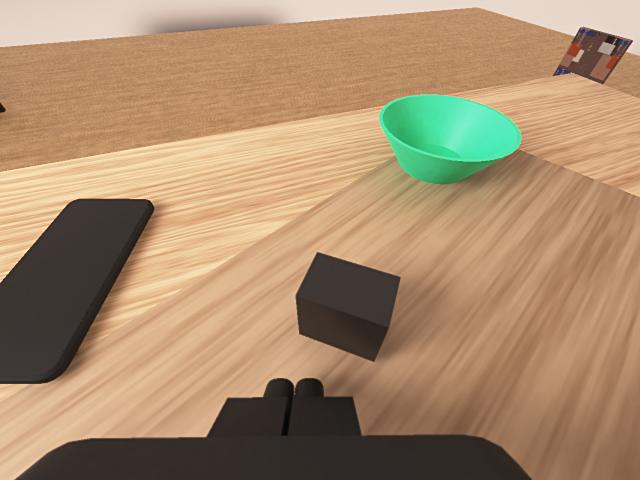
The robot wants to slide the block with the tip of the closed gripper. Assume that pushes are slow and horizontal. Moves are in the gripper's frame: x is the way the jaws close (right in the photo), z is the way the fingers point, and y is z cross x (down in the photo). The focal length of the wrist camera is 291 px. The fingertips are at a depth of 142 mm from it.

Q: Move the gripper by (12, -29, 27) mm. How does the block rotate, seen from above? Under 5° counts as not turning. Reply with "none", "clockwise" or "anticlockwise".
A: clockwise
